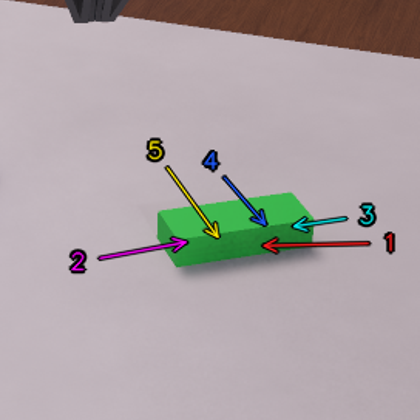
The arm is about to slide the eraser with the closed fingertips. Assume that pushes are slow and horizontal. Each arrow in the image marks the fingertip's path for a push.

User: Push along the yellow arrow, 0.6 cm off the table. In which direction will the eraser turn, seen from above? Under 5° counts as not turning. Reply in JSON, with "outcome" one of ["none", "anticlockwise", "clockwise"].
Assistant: {"outcome": "anticlockwise"}
